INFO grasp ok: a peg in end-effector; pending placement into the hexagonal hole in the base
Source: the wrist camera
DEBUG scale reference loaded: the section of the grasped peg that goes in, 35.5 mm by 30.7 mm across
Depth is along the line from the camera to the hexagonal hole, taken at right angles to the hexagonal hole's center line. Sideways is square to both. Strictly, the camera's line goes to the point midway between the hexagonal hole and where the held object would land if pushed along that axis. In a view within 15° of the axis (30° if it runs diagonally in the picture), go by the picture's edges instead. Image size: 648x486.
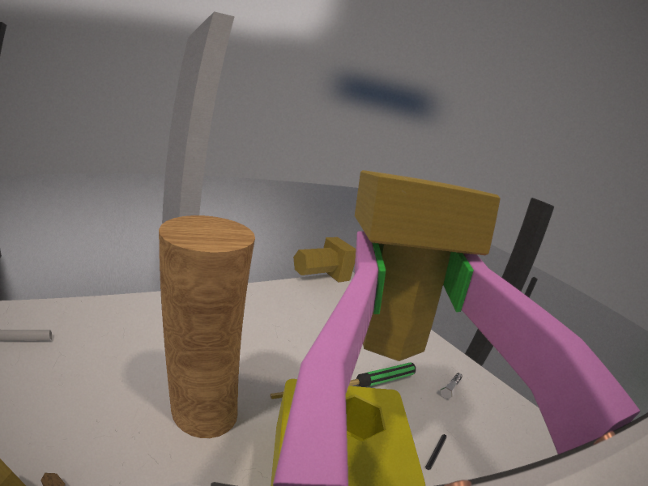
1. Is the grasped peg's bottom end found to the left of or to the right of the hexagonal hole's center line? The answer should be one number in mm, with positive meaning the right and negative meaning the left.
0

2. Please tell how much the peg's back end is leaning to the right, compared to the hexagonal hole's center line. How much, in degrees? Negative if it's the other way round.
-7

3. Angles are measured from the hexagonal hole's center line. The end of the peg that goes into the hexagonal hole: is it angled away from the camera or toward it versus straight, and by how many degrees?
Toward the camera, 3°

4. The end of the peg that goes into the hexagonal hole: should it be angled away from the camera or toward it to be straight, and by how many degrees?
Away from the camera, 3°
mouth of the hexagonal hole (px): [358, 416]
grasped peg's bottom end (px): [391, 340]
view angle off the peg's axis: 60°
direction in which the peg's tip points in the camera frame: [-0.12, 0.96, 0.25]
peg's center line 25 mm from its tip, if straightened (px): [407, 299]
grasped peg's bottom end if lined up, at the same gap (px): [391, 341]
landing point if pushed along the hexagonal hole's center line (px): [357, 416]
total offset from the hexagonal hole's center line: 0 mm
